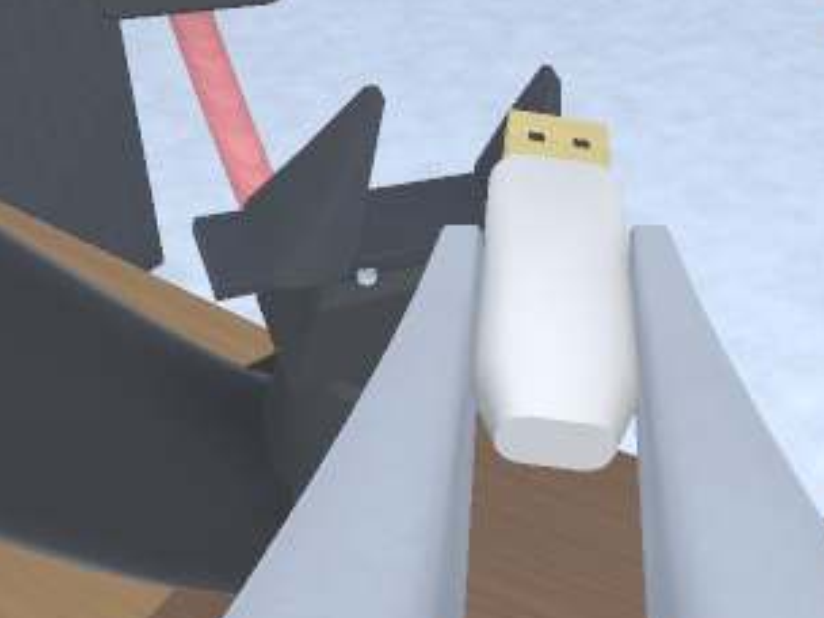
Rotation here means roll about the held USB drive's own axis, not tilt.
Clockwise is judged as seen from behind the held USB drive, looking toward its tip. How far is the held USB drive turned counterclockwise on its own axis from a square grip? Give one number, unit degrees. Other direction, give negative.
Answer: -10

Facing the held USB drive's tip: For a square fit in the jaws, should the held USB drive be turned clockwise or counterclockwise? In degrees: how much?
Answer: 10° clockwise

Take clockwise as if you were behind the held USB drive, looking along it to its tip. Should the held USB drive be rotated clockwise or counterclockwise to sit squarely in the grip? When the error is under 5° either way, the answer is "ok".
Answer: counterclockwise

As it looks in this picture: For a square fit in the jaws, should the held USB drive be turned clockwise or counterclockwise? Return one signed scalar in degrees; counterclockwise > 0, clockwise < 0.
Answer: 10
